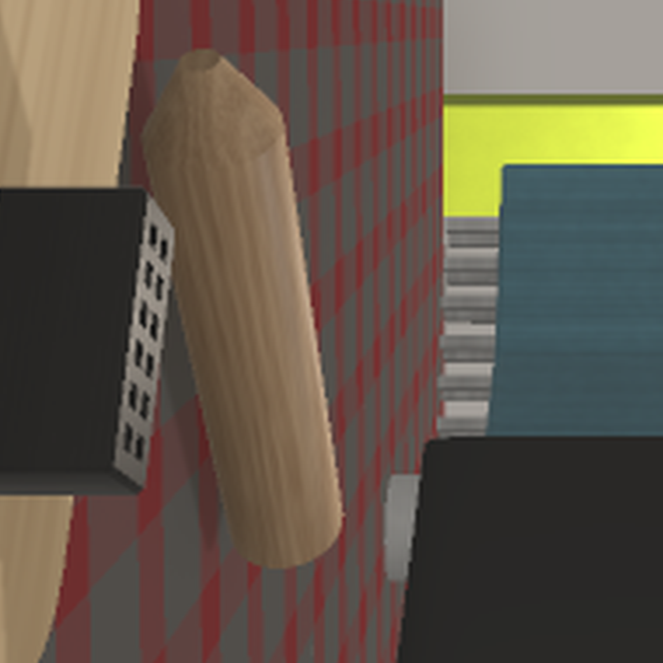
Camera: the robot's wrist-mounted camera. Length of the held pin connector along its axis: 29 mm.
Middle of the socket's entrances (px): (146, 340)
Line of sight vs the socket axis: 74°
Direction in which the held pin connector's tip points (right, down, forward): [-1.00, 0.00, 0.00]
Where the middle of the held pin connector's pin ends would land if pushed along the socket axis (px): (152, 328)
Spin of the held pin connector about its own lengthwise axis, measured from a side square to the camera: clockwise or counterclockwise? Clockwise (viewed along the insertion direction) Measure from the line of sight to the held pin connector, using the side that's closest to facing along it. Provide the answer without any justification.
Clockwise
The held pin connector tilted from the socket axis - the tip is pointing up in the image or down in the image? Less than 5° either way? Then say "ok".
ok
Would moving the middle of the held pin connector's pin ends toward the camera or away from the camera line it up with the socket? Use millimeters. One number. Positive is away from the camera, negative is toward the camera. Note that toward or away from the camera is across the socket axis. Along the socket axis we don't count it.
-1
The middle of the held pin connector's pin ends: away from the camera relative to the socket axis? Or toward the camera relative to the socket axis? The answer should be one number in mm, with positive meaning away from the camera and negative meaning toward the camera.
1
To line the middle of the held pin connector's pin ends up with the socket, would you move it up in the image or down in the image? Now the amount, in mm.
Down, 1 mm
